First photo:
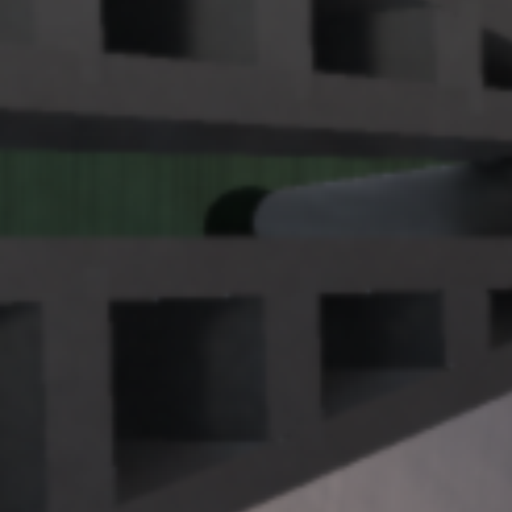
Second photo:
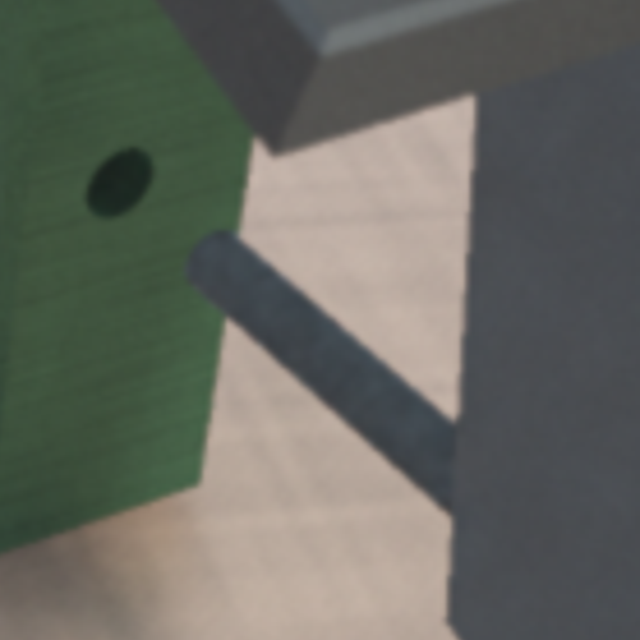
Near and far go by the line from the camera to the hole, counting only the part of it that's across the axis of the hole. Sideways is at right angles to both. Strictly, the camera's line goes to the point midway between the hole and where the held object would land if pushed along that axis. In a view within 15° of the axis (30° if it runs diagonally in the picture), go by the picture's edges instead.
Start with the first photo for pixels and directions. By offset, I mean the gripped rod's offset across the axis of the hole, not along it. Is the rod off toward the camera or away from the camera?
toward the camera
